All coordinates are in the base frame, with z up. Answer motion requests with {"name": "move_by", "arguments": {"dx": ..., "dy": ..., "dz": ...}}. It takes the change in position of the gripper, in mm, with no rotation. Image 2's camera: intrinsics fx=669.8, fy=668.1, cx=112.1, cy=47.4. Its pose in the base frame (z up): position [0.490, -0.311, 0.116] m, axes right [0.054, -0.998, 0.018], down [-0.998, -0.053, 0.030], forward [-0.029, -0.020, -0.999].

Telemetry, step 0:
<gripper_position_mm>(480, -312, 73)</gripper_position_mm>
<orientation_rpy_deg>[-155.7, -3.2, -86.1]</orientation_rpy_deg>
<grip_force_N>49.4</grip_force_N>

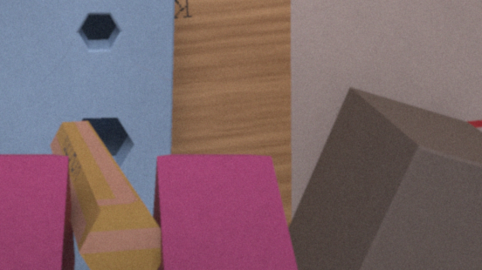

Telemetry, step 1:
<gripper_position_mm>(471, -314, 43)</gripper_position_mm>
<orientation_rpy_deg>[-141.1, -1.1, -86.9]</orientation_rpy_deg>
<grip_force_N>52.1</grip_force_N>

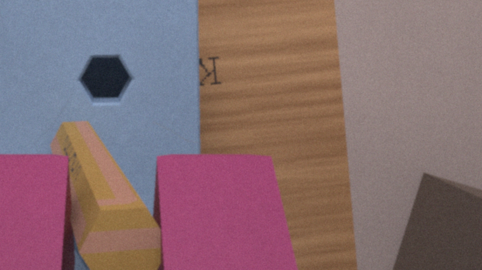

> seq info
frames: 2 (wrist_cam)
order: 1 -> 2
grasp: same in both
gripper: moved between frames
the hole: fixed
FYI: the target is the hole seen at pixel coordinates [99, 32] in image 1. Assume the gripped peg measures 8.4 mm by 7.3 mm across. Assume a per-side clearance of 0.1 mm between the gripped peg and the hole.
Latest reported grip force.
52.1 N
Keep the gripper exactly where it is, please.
{"name": "move_by", "arguments": {"dx": 0, "dy": 0, "dz": 0}}
